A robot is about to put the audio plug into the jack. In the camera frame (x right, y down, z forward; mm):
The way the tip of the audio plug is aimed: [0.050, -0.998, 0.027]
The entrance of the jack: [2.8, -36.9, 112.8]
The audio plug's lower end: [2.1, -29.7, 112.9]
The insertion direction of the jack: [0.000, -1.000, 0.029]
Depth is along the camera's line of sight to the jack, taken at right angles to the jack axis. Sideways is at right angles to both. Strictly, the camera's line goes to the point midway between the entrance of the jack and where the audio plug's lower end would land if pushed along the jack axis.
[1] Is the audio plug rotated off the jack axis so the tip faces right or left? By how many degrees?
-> right, 3°

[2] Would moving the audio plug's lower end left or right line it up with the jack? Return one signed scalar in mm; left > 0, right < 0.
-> -1

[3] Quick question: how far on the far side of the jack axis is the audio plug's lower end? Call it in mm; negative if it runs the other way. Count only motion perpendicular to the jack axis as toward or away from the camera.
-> 0
